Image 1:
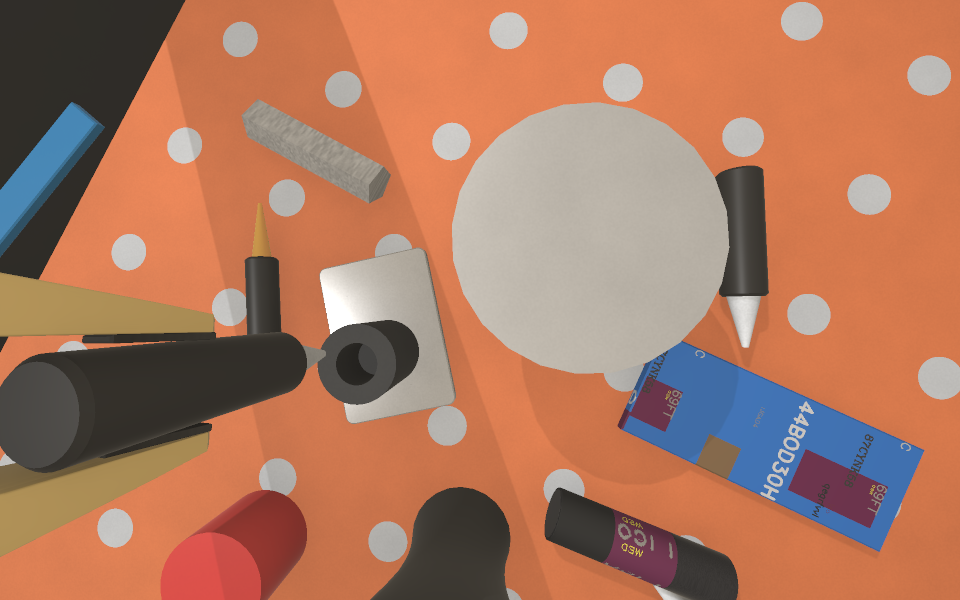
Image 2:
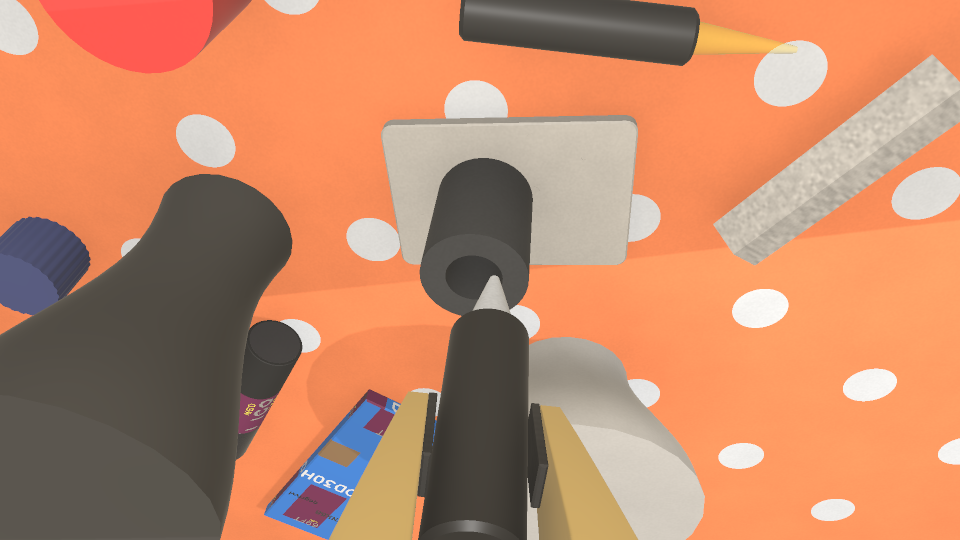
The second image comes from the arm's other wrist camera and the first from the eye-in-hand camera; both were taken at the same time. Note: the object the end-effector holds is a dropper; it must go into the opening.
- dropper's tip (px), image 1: [322, 353]
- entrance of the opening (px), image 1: [356, 364]
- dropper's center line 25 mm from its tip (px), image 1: [264, 366]
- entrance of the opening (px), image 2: [473, 278]
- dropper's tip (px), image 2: [494, 279]
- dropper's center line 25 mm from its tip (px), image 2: [487, 356]
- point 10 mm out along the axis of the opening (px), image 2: [469, 307]
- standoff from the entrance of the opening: 7.9 mm
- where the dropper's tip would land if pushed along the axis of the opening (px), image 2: [496, 257]
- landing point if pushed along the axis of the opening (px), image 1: [334, 350]

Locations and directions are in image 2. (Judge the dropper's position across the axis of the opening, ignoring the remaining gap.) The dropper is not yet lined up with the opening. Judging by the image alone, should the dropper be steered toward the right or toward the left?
Toward the left

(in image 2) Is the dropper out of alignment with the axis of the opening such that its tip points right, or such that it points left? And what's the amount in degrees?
1° left

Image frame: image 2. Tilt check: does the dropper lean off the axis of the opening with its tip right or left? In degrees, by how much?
1° left

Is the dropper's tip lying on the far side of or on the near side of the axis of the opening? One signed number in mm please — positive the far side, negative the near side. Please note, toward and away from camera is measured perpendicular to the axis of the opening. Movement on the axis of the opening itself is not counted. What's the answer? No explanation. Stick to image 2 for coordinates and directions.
-7.1

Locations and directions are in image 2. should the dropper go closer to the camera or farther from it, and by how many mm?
farther from the camera, 7.1 mm

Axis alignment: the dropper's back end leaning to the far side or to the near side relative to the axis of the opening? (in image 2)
near side

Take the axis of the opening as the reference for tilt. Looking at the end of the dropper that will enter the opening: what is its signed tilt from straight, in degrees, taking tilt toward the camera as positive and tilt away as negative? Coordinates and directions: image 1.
4°
